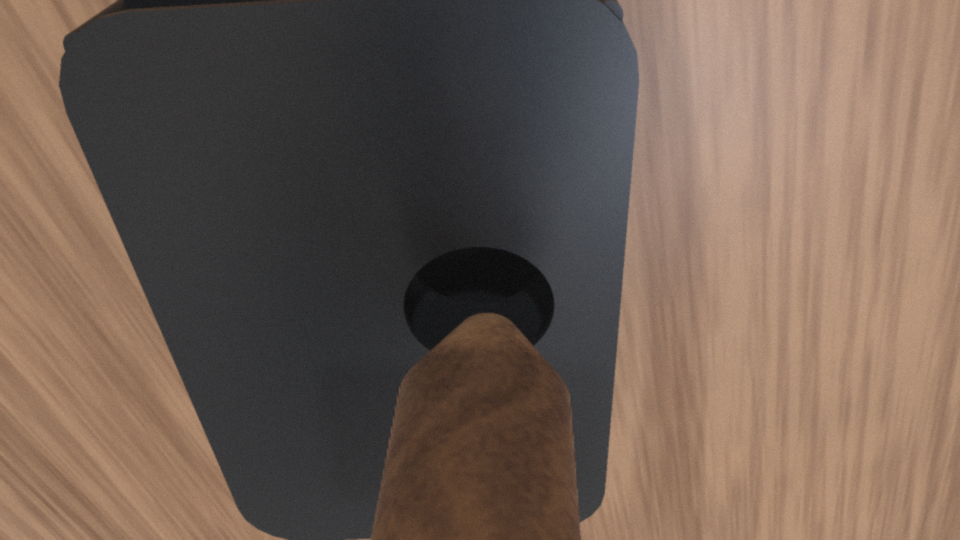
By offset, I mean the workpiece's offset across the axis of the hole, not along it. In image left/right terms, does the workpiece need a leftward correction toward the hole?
Yes
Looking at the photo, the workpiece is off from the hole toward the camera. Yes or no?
Yes
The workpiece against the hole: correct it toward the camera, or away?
away
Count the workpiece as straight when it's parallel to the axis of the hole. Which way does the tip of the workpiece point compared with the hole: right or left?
Right
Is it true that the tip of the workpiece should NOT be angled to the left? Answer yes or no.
no
